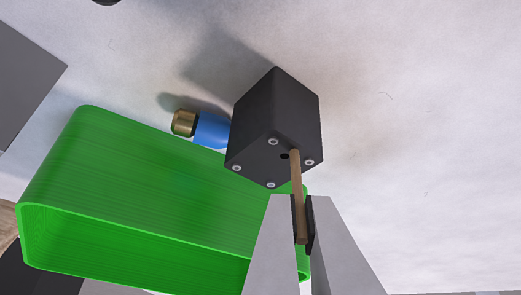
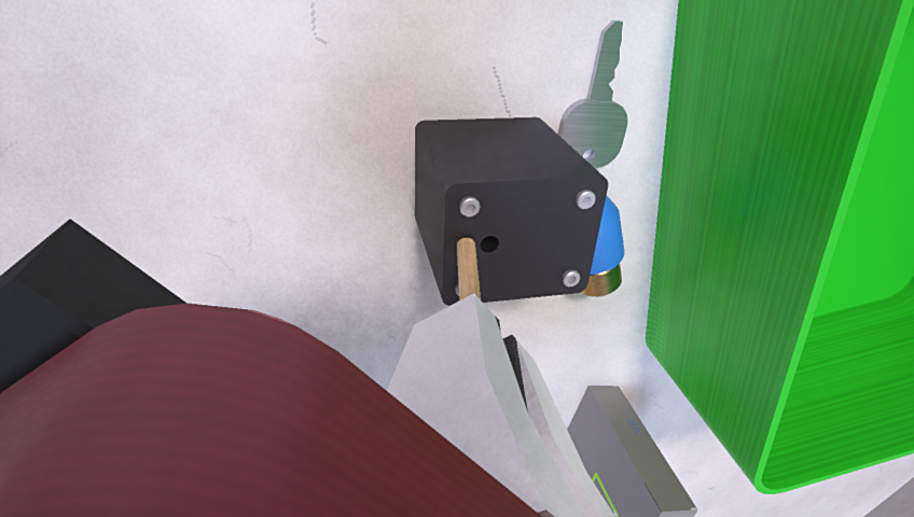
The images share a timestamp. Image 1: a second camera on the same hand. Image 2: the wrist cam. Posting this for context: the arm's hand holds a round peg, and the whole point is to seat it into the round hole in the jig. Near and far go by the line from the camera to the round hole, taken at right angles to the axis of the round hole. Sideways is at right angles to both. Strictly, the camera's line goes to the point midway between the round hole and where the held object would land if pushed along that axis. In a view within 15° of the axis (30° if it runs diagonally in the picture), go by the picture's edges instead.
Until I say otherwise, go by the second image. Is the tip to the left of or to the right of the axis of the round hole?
Left
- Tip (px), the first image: (294, 152)
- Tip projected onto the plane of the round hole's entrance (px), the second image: (465, 244)
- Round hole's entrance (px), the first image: (284, 156)
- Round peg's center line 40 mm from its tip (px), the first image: (300, 224)

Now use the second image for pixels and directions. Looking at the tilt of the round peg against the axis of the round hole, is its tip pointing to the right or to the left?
Right

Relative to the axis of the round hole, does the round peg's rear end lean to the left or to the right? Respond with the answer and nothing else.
Left
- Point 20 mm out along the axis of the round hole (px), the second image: (515, 293)
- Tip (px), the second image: (465, 245)
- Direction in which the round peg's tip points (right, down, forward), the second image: [-0.03, -0.62, 0.79]
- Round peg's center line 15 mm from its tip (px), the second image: (469, 287)
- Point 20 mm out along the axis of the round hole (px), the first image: (283, 193)

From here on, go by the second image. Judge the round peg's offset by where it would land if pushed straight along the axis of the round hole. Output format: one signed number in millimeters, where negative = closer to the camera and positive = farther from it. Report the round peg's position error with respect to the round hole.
-3

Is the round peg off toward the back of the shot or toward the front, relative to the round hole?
Toward the front
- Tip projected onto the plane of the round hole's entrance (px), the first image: (294, 151)
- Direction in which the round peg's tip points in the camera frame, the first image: [0.03, -0.63, 0.77]
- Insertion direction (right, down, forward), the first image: [0.07, -0.78, 0.63]
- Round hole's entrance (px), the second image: (489, 244)

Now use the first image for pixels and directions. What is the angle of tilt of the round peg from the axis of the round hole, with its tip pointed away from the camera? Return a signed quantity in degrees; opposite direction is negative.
12

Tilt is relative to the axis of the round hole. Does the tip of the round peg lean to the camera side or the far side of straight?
It leans to the far side, by 12°.

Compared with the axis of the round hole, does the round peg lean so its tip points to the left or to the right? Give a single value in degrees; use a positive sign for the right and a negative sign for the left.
-3

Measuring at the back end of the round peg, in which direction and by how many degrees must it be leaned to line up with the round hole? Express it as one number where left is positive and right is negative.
+3°
